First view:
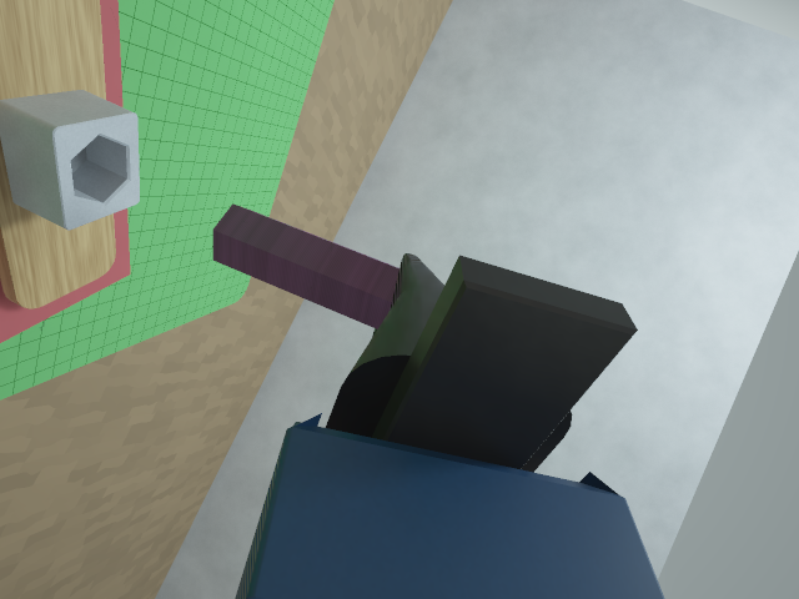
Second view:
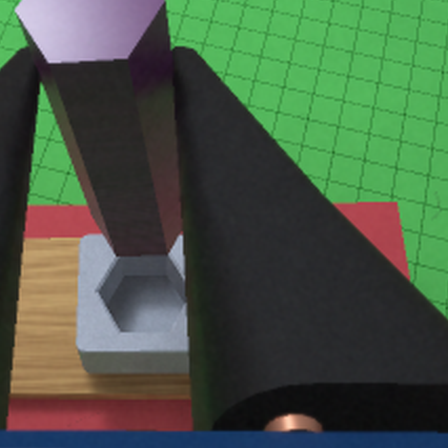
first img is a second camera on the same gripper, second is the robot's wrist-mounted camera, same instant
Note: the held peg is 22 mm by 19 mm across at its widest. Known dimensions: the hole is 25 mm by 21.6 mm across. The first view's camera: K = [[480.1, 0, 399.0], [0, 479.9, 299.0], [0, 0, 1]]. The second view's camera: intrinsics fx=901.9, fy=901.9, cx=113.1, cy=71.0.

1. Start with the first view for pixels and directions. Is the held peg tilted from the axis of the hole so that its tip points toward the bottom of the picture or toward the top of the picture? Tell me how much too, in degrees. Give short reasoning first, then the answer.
Tip at (232, 234)
50 mm back along its center line: (369, 290)
If it were straight, that would be at (367, 298)
The difference has a component of 8.9 px toward the top of the picture
At about 3.22 px/mm, that's 8.9 / 3.22 = 2.8 mm
Its back end leans asin(2.8 / 50) = 3° that way, so its tip points toward the bottom of the picture
Final answer: Down, 3°
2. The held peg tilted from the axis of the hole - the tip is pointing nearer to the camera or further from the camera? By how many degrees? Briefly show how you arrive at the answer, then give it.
If it were straight, the held peg would be seen about 62° from end-on
It's seen about 59° from end-on
Its back end leans 62 - 59 = 3° nearer to the camera, so its tip points further from the camera
Final answer: Further, 3°
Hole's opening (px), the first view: (102, 171)
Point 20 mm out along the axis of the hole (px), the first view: (151, 194)
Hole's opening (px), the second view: (144, 291)
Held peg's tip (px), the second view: (141, 214)
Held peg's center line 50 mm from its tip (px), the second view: (113, 100)
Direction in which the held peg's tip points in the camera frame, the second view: [0.12, 0.52, 0.85]
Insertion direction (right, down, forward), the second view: [0.05, 0.53, 0.85]
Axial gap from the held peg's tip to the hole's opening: 52.2 mm
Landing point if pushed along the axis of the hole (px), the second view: (146, 291)
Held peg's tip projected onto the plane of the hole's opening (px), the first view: (102, 172)
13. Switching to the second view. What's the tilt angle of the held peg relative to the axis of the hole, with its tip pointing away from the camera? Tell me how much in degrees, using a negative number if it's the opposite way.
0
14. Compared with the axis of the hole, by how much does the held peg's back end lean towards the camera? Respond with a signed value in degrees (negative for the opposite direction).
0
